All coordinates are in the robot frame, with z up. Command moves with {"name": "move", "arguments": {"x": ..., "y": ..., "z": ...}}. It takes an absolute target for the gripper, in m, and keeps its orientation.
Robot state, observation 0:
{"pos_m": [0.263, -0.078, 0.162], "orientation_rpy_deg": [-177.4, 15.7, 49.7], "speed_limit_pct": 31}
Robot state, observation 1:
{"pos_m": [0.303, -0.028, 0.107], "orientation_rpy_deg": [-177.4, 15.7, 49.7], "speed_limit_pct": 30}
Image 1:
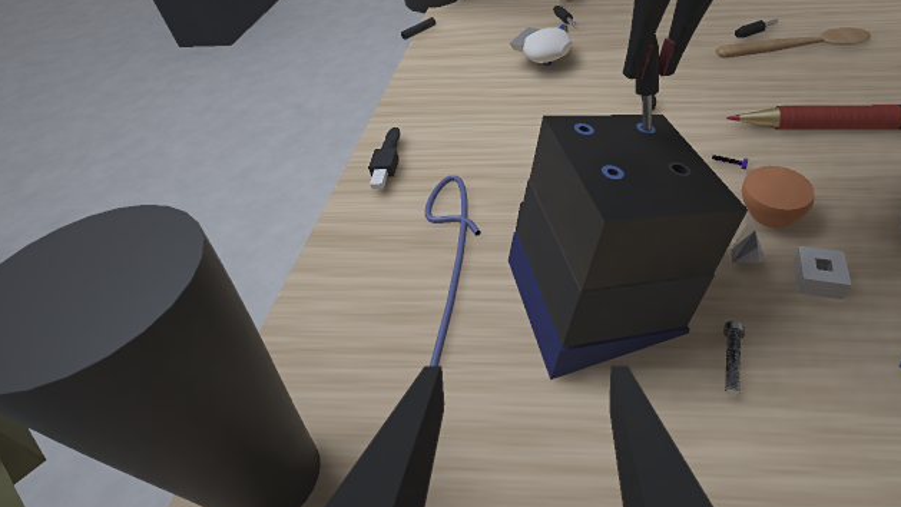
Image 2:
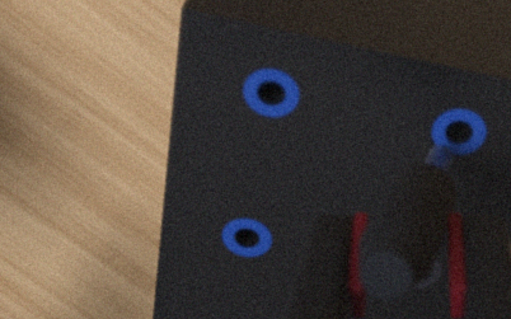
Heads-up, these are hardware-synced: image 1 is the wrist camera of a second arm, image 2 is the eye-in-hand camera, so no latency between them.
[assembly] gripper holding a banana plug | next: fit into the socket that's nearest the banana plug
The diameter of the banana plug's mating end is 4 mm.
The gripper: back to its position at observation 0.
{"name": "move", "arguments": {"x": 0.263, "y": -0.078, "z": 0.162}}
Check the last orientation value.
[-177.4, 15.7, 49.7]
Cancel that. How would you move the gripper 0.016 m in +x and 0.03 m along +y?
{"name": "move", "arguments": {"x": 0.319, "y": 0.002, "z": 0.107}}
